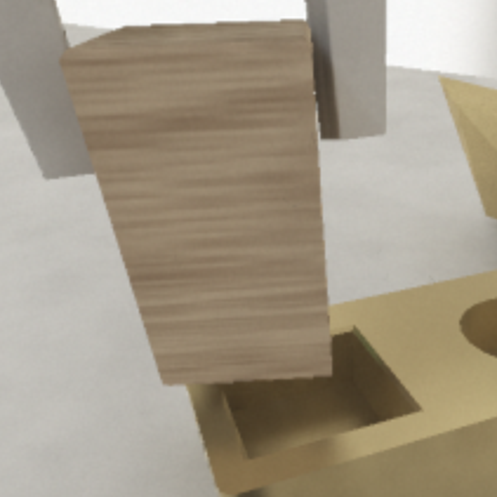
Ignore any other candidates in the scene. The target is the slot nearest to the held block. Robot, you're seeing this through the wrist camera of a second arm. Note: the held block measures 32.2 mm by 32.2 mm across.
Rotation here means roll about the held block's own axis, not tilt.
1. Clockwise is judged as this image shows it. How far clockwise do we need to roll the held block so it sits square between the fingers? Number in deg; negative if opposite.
-19
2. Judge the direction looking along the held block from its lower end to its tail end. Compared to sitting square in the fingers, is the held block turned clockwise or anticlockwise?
Anticlockwise
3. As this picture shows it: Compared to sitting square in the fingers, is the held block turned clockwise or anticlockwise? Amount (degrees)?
Clockwise, 19 degrees
